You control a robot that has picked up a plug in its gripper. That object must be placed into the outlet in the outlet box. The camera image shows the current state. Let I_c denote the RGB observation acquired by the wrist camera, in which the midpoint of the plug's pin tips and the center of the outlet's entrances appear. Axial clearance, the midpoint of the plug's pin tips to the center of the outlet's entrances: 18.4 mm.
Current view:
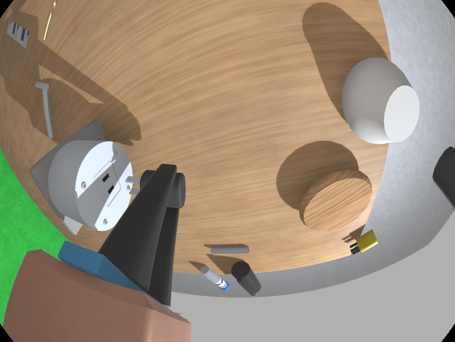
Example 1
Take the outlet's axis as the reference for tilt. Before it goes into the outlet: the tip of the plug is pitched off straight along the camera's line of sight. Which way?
Toward the lens
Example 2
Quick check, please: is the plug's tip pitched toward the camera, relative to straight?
Yes
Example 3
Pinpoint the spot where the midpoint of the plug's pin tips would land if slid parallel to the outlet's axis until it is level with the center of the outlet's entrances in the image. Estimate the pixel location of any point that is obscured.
(112, 182)
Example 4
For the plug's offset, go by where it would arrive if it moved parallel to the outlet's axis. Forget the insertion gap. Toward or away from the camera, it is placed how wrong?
Too far away from the camera
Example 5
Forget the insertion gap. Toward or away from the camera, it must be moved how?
Toward the camera
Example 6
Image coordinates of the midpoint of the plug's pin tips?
(128, 185)
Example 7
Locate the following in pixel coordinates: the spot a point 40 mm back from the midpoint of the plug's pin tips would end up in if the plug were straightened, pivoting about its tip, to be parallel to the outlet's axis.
(172, 192)
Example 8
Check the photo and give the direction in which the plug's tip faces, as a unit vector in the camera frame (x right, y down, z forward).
[-0.99, -0.08, -0.08]
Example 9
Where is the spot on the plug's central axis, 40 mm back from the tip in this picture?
(174, 190)
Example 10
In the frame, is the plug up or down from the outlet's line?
It's up from the line in the frame.
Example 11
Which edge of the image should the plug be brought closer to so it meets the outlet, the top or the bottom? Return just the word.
bottom
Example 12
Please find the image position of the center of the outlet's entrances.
(108, 183)
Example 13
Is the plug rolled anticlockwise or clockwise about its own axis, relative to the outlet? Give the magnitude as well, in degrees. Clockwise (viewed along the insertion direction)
0 degrees
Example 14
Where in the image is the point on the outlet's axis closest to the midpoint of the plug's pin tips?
(124, 187)
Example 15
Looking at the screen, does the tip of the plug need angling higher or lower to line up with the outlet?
Higher
